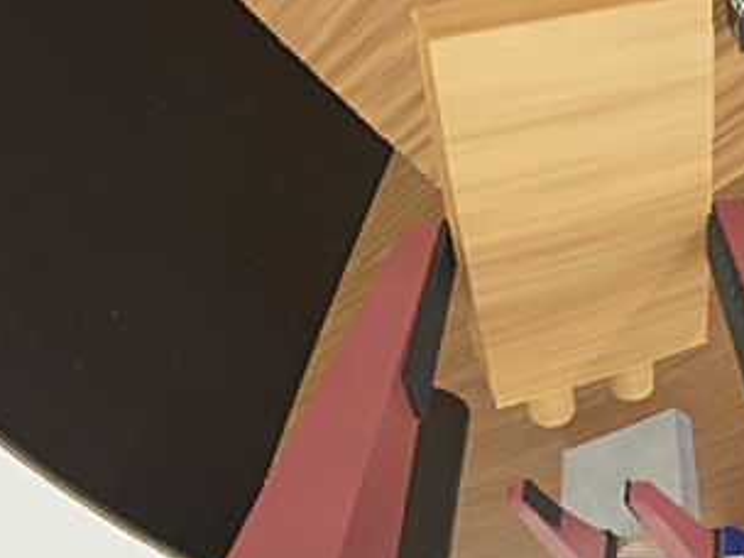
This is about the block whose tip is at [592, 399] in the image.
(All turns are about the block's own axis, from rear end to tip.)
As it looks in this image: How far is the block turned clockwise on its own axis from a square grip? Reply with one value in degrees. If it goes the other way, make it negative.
-18.8

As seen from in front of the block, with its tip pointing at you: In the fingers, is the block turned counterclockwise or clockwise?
clockwise

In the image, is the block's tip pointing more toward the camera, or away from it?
away

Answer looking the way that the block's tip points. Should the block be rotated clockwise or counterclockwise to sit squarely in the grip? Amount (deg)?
clockwise, 18.8 deg

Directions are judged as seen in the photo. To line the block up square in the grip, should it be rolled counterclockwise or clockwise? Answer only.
clockwise
